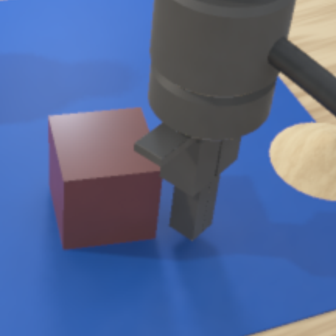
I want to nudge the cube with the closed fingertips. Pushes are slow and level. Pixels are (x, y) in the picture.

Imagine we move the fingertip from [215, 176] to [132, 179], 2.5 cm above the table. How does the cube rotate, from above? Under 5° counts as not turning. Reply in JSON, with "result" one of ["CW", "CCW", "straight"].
{"result": "straight"}
